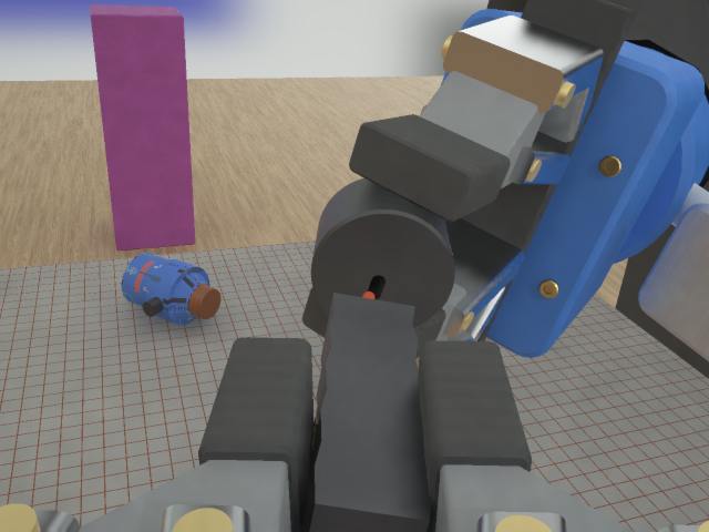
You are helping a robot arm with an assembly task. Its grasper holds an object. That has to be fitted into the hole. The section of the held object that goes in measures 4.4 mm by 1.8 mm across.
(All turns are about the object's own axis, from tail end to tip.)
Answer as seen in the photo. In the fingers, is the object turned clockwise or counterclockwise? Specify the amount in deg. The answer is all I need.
10° clockwise
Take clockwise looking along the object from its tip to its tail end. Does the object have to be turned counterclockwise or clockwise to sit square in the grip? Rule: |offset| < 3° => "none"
clockwise
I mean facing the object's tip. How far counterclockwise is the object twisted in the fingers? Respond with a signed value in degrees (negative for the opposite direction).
10
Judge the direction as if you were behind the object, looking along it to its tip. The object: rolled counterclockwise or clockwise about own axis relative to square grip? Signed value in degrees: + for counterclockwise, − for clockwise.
-10
